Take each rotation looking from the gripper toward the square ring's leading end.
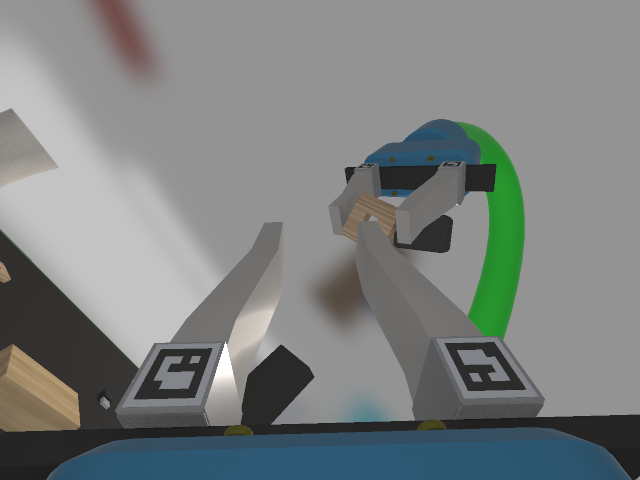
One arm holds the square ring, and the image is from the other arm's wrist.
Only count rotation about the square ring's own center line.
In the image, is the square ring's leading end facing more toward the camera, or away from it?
toward

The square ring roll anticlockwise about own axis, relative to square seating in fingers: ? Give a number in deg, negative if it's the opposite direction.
+20
